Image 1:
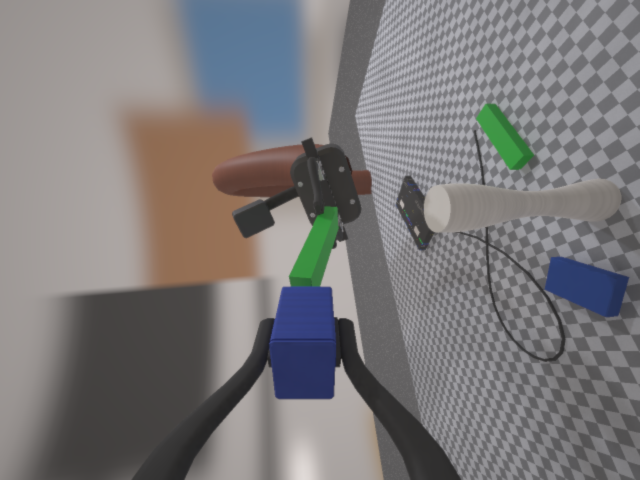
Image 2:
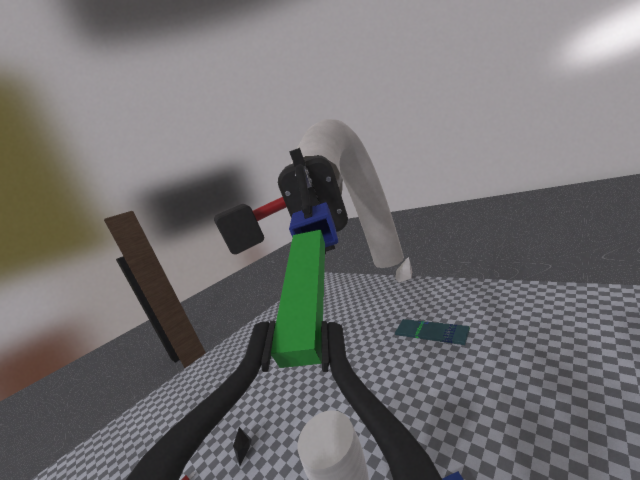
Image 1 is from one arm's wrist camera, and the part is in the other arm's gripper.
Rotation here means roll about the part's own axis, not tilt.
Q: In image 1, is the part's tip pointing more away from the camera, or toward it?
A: toward

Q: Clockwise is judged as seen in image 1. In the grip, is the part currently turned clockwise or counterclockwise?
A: clockwise
